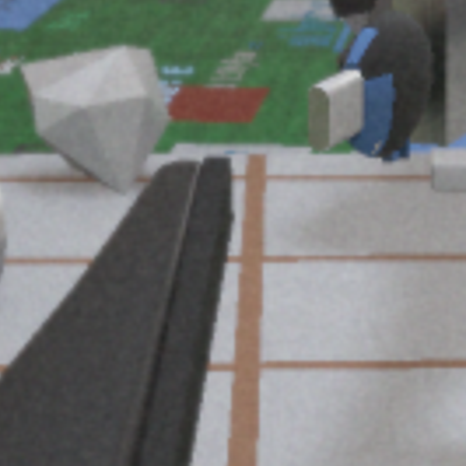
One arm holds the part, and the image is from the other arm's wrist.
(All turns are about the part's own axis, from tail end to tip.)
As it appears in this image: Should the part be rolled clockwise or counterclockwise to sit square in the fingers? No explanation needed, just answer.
Counterclockwise

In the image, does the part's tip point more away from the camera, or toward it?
Toward

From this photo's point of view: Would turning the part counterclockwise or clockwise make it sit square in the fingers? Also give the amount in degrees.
17° counterclockwise

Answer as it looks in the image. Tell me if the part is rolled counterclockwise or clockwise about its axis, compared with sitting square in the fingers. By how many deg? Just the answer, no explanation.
17° clockwise
